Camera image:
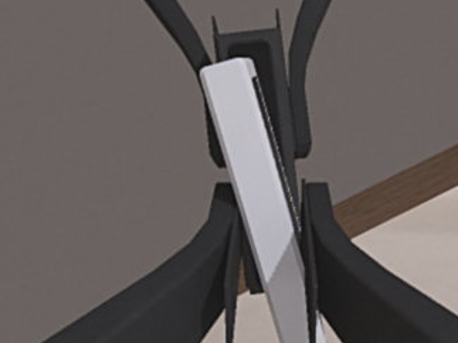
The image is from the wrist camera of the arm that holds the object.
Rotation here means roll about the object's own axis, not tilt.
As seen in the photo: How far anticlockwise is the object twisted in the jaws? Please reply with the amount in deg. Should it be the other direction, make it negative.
16
